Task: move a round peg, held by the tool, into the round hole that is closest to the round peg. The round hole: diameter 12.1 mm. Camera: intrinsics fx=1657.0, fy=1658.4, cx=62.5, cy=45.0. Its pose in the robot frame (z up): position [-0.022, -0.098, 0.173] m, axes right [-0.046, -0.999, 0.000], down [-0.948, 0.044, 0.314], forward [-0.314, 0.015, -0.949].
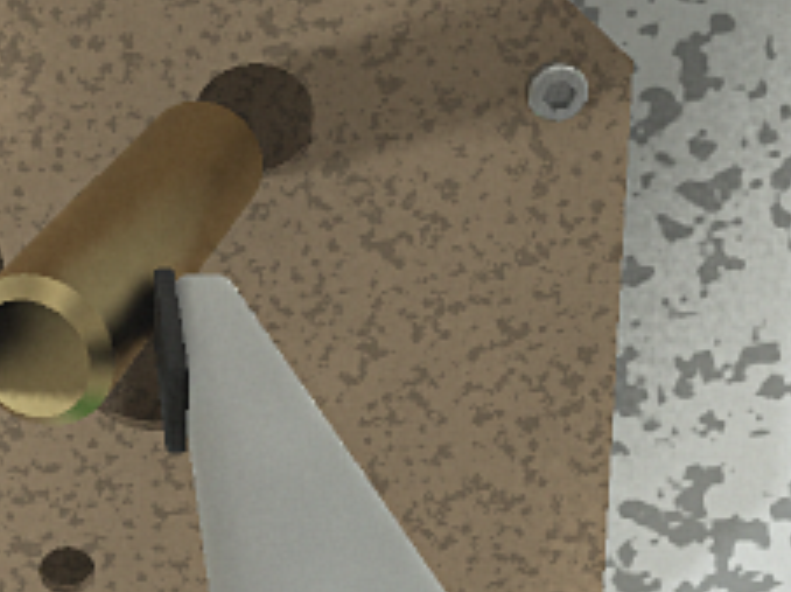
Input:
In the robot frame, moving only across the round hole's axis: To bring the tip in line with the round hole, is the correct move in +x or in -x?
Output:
+x
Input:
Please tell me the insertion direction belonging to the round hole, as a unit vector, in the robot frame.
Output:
[0.00, 0.00, -1.00]
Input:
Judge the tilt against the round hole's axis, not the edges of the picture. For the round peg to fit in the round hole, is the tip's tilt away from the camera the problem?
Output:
Yes
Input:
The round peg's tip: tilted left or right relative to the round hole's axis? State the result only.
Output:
right
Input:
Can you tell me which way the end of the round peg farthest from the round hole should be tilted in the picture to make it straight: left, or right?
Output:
Right
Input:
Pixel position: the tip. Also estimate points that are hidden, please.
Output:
(206, 155)
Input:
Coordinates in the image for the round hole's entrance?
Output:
(253, 122)
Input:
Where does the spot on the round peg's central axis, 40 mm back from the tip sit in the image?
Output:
(50, 335)
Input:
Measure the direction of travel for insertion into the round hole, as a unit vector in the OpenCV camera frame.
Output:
[0.00, -0.31, 0.95]
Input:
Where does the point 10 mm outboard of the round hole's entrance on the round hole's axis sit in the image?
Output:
(265, 161)
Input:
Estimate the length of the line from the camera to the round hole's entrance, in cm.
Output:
16.1 cm
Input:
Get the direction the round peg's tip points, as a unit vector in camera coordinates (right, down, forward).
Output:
[0.36, -0.26, 0.90]
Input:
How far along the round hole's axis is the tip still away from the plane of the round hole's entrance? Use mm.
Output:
5.6 mm
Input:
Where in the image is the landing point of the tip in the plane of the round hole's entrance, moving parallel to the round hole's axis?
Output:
(201, 134)
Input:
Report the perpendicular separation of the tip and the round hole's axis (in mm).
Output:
5.1 mm
